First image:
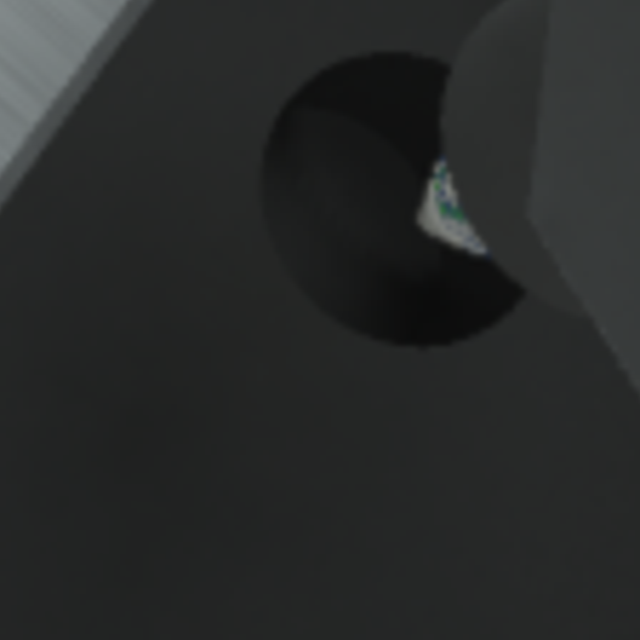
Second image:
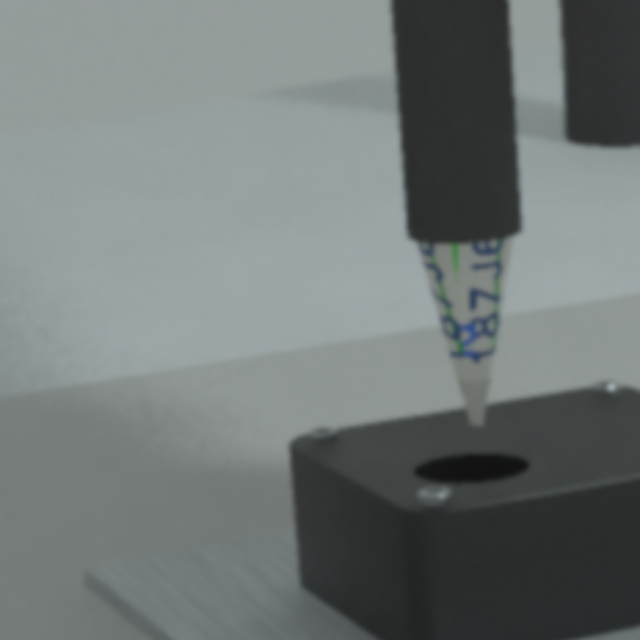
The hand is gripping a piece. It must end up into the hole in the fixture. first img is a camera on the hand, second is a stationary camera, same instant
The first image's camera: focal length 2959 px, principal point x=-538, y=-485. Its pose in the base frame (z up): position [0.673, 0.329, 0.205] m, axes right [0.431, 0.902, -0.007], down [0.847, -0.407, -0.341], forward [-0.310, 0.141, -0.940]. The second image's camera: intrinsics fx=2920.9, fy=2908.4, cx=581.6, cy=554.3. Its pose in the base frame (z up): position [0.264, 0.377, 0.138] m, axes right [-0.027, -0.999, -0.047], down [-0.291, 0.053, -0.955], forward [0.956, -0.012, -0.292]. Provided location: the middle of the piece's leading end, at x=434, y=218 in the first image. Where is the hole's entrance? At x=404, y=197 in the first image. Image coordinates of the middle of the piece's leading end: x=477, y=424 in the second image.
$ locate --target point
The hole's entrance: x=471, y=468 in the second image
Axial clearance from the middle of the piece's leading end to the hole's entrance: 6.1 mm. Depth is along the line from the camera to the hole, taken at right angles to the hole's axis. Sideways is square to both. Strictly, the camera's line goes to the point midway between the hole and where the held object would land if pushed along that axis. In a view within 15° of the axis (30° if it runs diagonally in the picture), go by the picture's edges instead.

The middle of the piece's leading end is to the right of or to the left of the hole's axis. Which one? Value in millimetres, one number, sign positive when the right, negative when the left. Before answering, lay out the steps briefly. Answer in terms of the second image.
Leading end at x=477, y=424, hole at x=471, y=468
Gap along the axis ≈ 6.1 mm
Pushed straight in, it lands at x=479, y=464
Its miss has a component of 7.8 px to the right
Scale that way ≈ 6.84 px/mm
Offset = 7.8 / 6.84 = 1.1 mm
Answer: 1.1
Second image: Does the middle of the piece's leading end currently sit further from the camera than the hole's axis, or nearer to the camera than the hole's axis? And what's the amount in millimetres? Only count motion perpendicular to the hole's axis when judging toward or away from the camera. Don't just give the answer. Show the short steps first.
The second image: leading end at x=477, y=424, hole at x=471, y=468
The first image: leading end at x=434, y=218, hole at x=404, y=197
Let g be the gap along the axis, d the offset away from the second image's camera, and s the offset to the right in the second image
s ≈ 1.1 mm
In the second image it looks 6.3 mm out along the axis: 0.97 g + 0.26 d = 6.3
In the first image it looks 1.7 mm across the axis (down is positive): 1.0 d + 0.08 s = 1.7
Solving: g = 6.1 mm, d = 1.6 mm
Answer: Further, 1.6 mm
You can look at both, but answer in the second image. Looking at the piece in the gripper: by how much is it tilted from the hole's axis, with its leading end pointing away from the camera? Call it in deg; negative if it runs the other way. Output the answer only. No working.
0
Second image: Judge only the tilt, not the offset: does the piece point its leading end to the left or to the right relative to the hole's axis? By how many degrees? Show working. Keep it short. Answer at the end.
Leading end at x=477, y=424
50 mm back along its center line: x=455, y=82
If it were straight, that would be at x=456, y=82
The difference has a component of 1.6 px to the left
At about 7.1 px/mm, that's 1.6 / 7.1 = 0.2 mm
Its back end leans asin(0.2 / 50) = 0° that way
Answer: 0°
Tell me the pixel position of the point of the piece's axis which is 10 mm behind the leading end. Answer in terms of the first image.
x=491, y=196
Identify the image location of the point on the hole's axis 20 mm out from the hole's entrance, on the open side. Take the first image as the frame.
x=515, y=149
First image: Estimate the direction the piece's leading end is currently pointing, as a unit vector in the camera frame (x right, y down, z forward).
[0.00, 0.34, 0.94]
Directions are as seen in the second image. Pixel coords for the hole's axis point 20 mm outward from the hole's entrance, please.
x=463, y=334
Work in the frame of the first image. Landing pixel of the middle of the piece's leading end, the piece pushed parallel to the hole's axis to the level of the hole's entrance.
x=403, y=230
